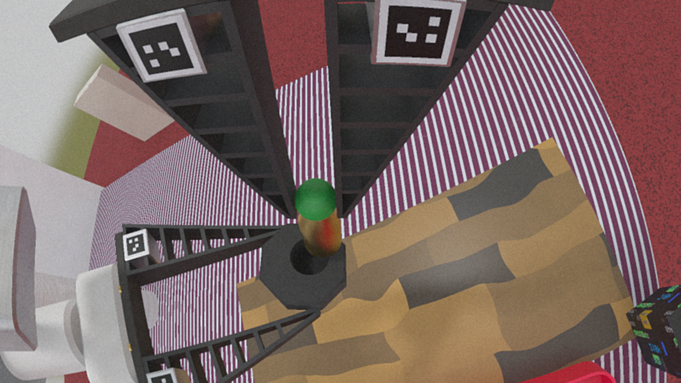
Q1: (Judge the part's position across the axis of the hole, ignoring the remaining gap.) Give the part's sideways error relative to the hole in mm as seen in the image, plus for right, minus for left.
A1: +9 mm
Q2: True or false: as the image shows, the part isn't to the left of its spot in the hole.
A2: True
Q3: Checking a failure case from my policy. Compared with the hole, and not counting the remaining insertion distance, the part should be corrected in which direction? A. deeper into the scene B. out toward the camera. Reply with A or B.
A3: B
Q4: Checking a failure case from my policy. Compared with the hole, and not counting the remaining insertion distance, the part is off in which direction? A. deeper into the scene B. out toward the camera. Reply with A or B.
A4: A
